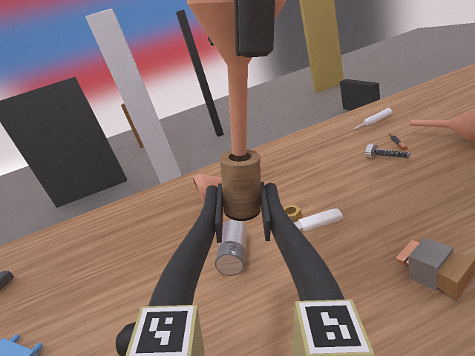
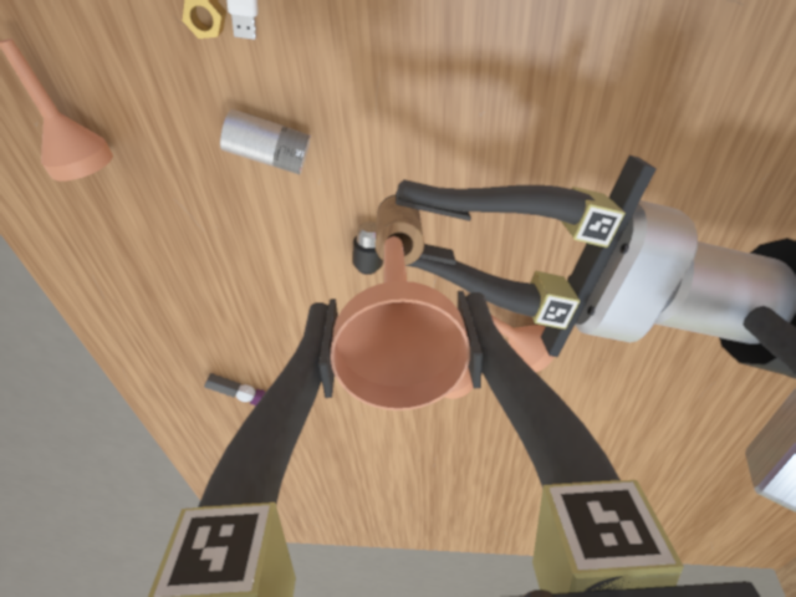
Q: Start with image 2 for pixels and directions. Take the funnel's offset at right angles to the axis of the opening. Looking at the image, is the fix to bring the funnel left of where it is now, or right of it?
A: The fix is to bring it right.

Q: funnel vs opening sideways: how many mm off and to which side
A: 3 mm, left
